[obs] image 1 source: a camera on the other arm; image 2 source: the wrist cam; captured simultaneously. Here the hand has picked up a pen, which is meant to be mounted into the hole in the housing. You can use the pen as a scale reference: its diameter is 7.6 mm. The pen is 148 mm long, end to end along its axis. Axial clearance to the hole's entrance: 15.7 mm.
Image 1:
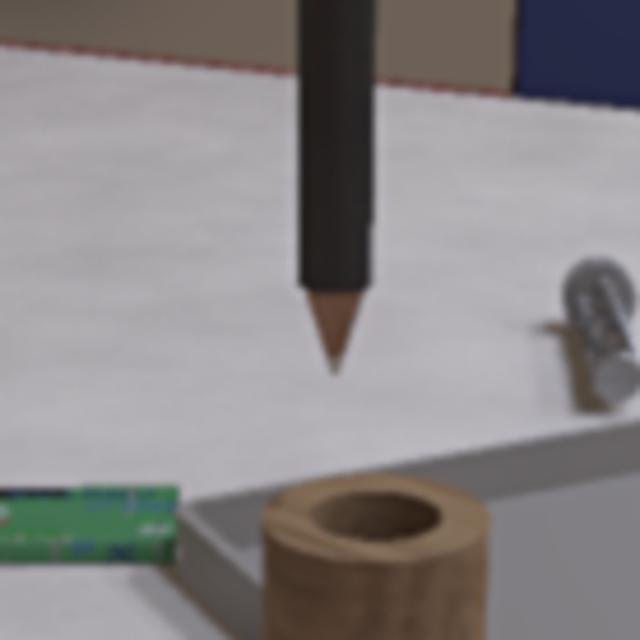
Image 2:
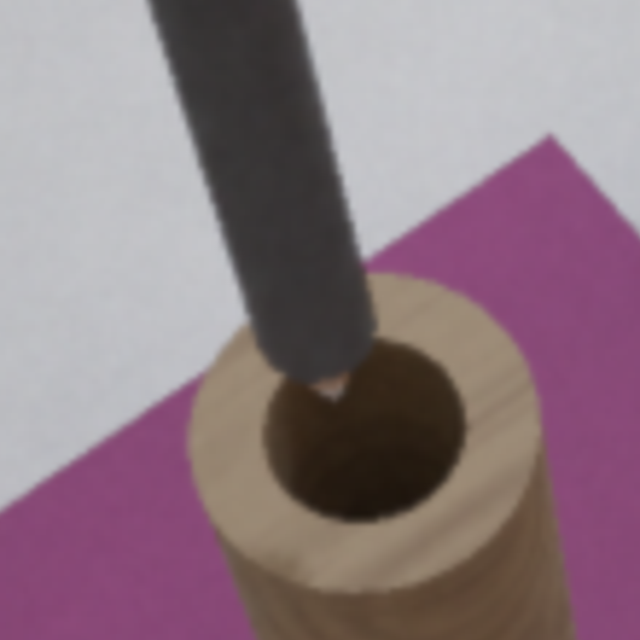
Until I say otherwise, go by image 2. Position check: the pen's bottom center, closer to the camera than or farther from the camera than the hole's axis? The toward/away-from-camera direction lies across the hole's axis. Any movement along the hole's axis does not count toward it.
closer

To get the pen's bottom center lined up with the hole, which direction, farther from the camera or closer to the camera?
farther

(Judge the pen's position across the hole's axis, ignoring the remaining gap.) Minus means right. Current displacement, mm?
1 mm
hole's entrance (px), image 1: (376, 515)
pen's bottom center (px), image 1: (334, 375)
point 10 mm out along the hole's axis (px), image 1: (377, 425)
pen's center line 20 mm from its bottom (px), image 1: (335, 179)
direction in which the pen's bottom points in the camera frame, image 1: [-0.02, 0.91, 0.42]
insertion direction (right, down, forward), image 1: [-0.02, 0.91, 0.42]
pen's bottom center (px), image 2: (334, 392)
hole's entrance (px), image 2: (364, 429)
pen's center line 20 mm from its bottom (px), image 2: (293, 249)
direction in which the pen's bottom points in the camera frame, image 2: [0.00, 0.42, 0.91]
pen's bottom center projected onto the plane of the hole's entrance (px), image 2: (361, 489)
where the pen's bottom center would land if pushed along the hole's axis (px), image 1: (334, 518)

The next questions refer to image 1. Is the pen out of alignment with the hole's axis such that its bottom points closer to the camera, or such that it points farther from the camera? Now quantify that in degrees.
0 degrees
